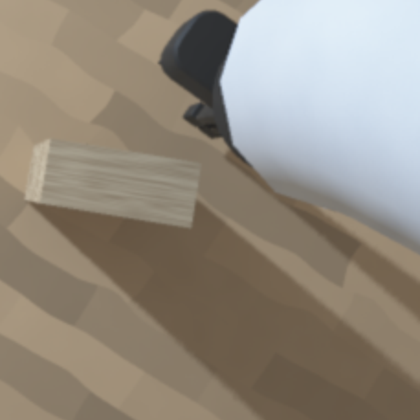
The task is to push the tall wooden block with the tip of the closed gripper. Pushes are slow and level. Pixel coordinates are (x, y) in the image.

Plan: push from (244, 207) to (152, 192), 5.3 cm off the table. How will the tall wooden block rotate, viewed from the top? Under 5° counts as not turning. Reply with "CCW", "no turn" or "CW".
no turn
